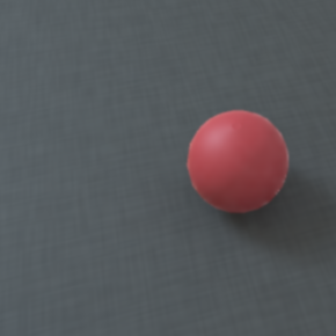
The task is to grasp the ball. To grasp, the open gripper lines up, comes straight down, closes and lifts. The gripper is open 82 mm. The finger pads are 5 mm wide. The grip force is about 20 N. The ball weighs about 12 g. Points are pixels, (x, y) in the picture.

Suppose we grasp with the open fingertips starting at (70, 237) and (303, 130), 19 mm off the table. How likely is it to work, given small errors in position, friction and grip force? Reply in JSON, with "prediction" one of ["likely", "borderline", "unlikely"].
{"prediction": "likely"}
